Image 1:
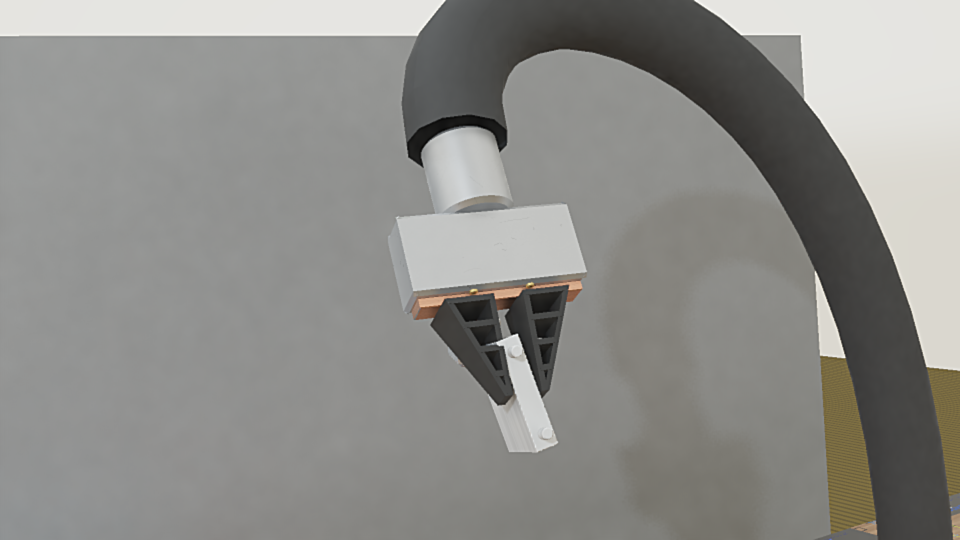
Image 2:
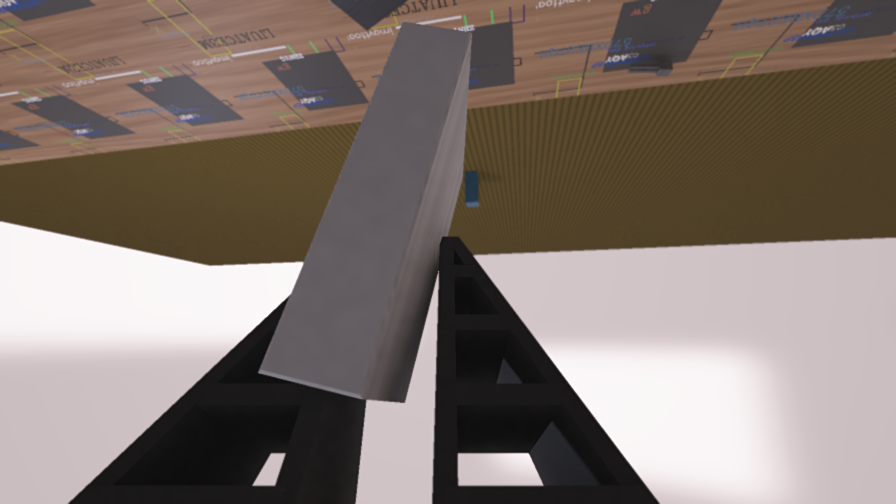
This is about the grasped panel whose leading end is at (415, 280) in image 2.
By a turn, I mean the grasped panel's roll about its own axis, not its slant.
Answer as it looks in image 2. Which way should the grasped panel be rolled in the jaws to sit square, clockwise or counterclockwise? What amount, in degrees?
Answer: 13° counterclockwise
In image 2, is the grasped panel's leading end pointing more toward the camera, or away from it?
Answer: Away
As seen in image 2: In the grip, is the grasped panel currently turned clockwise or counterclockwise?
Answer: Clockwise
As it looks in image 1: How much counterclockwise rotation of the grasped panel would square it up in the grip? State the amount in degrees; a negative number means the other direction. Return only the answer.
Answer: -13
